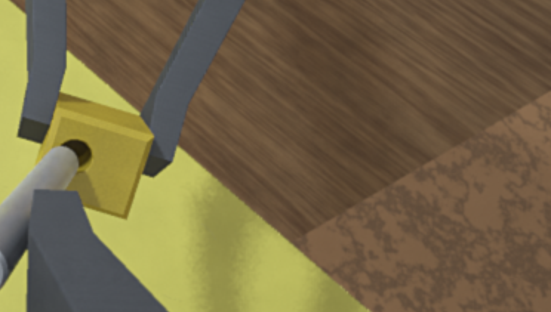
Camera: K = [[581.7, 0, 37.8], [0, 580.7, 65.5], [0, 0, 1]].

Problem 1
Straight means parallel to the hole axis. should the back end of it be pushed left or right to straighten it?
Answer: right
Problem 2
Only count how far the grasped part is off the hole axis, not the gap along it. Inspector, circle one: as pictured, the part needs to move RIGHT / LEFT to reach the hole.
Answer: Right
